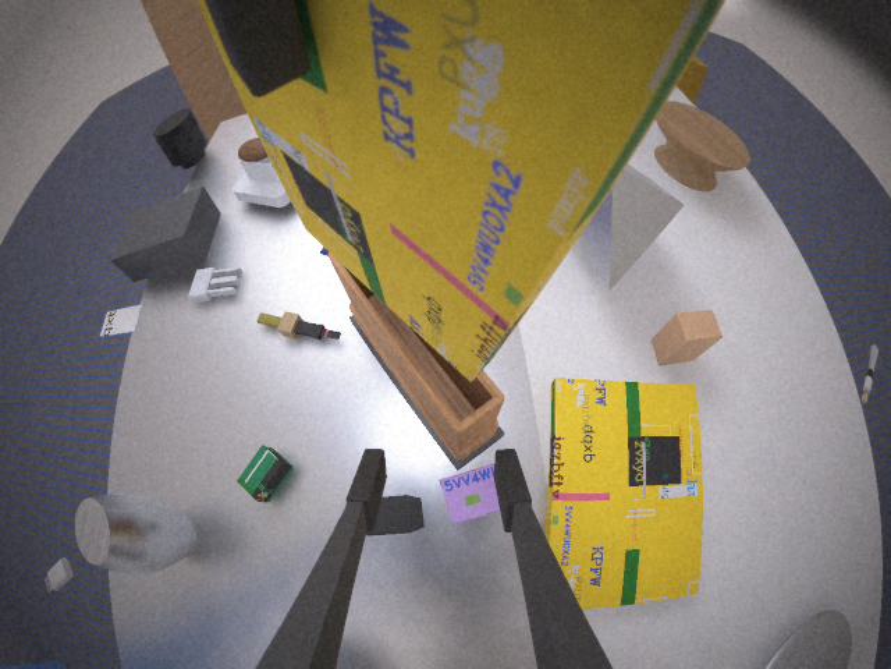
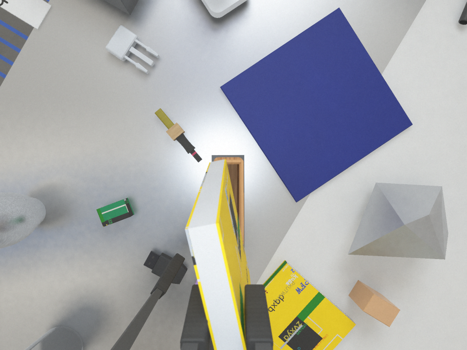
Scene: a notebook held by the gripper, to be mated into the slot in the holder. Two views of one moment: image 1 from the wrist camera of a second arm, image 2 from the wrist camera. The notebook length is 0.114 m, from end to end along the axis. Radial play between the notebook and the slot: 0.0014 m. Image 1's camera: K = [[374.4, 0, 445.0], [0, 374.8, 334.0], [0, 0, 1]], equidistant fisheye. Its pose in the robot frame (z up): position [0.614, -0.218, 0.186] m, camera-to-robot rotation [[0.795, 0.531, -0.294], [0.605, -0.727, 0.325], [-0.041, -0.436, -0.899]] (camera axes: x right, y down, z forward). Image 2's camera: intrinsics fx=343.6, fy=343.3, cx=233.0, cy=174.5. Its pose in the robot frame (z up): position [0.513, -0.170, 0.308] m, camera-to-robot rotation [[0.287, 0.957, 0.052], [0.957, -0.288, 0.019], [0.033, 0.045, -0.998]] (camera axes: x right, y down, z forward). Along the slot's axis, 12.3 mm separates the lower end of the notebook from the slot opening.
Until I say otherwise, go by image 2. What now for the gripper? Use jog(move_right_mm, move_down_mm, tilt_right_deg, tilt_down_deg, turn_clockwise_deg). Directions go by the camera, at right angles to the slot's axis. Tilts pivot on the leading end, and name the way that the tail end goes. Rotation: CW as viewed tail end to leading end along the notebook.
jog(-0.2, 5.4, 2, -10, 11)
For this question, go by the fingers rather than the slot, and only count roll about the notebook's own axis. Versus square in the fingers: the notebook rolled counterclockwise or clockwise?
Counterclockwise
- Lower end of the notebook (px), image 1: [390, 287]
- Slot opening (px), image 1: [403, 315]
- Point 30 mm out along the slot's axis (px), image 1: [390, 267]
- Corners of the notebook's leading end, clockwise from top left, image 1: [306, 230], [327, 212], [493, 357], [471, 382]
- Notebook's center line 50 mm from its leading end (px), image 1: [370, 200]
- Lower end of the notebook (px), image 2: [230, 220]
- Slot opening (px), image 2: [229, 225]
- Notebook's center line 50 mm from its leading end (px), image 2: [229, 254]
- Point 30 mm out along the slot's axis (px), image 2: [230, 234]
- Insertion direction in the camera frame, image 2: [-0.03, -0.04, 1.00]
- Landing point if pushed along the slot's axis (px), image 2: [229, 217]
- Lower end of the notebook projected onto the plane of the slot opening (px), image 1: [396, 305]
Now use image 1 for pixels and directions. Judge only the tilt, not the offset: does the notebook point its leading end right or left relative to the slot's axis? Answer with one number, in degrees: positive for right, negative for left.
-1
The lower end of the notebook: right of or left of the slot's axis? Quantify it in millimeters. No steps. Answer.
Left, 1.6 mm
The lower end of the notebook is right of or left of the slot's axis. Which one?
Left
